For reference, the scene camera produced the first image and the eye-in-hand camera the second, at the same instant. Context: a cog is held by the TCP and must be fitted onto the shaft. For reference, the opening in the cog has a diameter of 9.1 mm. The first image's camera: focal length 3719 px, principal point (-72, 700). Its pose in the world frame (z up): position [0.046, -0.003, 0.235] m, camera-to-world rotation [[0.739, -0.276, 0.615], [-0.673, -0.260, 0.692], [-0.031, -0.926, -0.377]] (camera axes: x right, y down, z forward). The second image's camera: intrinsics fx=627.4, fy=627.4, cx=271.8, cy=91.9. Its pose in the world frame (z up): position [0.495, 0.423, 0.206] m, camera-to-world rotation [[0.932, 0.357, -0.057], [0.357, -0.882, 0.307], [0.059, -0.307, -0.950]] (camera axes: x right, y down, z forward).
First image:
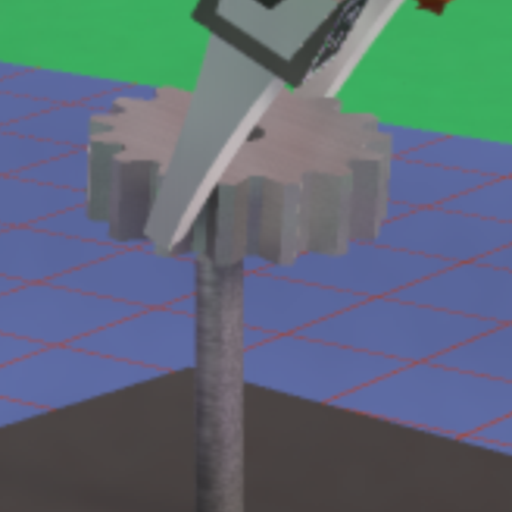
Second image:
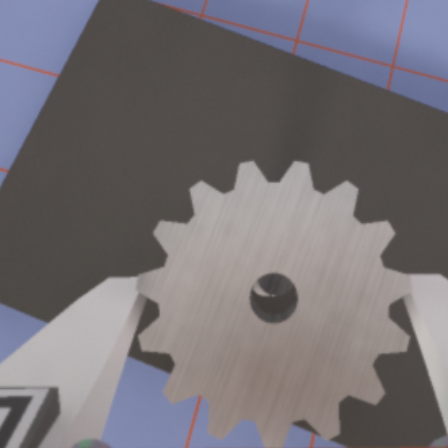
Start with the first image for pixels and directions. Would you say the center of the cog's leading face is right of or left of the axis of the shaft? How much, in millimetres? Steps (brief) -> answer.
Leading end at (234, 211), shaft at (219, 257)
Gap along the axis ≈ 8.7 mm
Pushed straight on, it lands at (234, 260)
Its miss has a component of 15.7 px right
Scale that way ≈ 5.78 px/mm
Offset = 15.7 / 5.78 = 2.7 mm
Answer: right, 2.7 mm
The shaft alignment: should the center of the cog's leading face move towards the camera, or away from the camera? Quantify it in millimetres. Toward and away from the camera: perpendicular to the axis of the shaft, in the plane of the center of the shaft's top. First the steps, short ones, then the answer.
Leading end at (234, 211), shaft at (219, 257)
Gap along the axis ≈ 8.7 mm
Pushed straight on, it lands at (234, 260)
Its miss has a component of 3.4 px towards the camera
Scale that way ≈ 1.56 px/mm
Offset = 3.4 / 1.56 = 2.2 mm
Answer: away, 2.2 mm
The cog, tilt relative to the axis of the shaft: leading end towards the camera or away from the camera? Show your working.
If it were straight, the cog would be seen about 75° from end-on
It's seen about 70° from end-on
Its tail end leans 75 - 70 = 5° towards the camera, so its leading end points away from the camera
Answer: away
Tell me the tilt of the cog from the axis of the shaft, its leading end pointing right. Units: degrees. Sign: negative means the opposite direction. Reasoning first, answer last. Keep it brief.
Leading end at (234, 211)
10 mm back along its center line: (238, 155)
If it were straight, that would be at (234, 153)
The difference has a component of 3.2 px right
At about 5.86 px/mm, that's 3.2 / 5.86 = 0.5 mm
Its tail end leans asin(0.5 / 10) = 3° that way, so its leading end points left
Answer: -3
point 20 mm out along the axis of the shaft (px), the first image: (219, 143)
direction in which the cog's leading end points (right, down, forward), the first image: [-0.02, 0.88, 0.47]
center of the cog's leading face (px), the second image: (274, 291)
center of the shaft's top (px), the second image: (276, 276)
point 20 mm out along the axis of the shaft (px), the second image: (282, 273)
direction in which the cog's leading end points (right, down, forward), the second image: [0.01, 0.22, 0.97]
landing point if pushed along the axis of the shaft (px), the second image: (271, 291)
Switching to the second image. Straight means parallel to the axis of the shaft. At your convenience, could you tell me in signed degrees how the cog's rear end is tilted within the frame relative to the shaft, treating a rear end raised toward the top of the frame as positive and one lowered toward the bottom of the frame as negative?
-5°
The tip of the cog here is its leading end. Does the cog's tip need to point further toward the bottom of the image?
Yes
